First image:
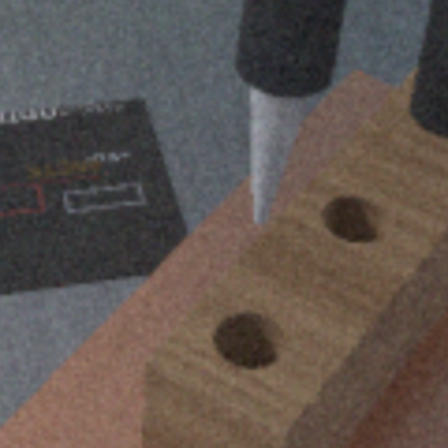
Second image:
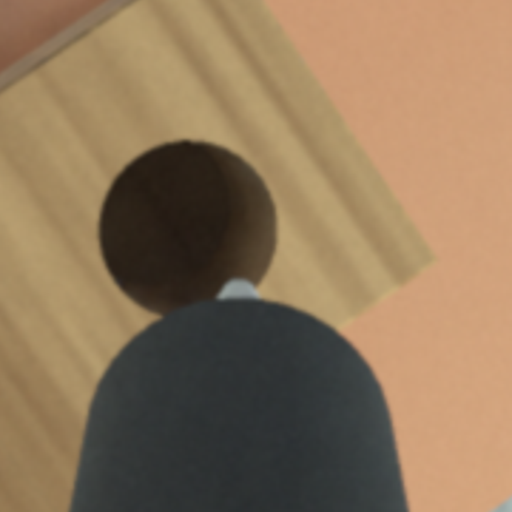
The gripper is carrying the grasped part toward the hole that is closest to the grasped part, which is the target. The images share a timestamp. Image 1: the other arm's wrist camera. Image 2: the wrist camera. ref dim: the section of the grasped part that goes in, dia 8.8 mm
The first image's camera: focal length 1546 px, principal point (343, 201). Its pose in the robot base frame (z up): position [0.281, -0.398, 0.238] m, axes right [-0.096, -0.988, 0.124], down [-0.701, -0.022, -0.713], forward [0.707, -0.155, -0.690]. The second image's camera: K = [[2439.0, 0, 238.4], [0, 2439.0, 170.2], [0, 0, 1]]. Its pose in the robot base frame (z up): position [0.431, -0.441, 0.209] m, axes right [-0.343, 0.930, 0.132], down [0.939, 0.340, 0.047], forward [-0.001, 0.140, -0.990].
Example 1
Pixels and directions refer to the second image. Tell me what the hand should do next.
Tilt the grasped part's rear end 7.5 degrees right and 9.9 degrees up in the image, pivoting on its tip. Move the grasped part 1.7 mm up in the image. Then slide it straight in.
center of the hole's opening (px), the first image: (250, 340)
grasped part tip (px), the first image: (259, 221)
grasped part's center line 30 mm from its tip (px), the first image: (289, 34)
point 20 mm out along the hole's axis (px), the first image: (261, 250)
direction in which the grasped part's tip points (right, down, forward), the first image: [-0.16, 0.84, 0.52]
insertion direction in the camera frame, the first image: [-0.12, 0.71, 0.69]
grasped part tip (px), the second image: (238, 295)
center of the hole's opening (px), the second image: (188, 230)
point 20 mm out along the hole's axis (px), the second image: (229, 256)
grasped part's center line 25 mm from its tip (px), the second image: (238, 451)
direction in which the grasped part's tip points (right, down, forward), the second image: [0.00, -0.22, 0.98]
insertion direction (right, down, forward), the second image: [-0.13, -0.05, 0.99]
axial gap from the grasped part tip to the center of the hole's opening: 24.3 mm
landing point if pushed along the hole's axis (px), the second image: (188, 257)
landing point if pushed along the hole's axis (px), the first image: (246, 332)
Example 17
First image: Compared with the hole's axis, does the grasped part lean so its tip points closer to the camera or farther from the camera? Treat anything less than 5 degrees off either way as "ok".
closer
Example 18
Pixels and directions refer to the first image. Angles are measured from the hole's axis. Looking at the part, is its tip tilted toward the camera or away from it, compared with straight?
toward
